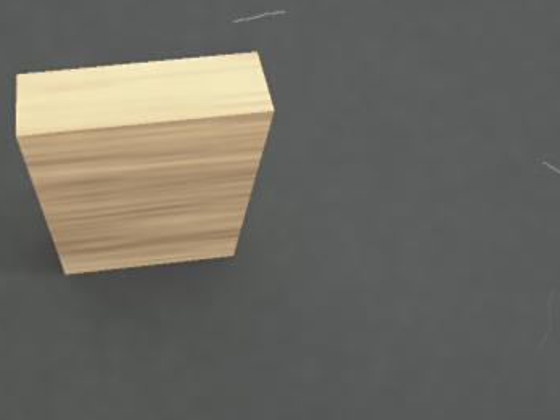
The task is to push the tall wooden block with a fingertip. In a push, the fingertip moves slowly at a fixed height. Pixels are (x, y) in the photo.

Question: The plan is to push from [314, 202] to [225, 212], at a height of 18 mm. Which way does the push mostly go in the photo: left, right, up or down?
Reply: left

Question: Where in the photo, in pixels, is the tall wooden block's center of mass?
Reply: [145, 181]

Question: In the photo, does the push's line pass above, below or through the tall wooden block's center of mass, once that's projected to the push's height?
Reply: Through it

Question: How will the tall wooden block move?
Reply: It slides along with almost no turn.
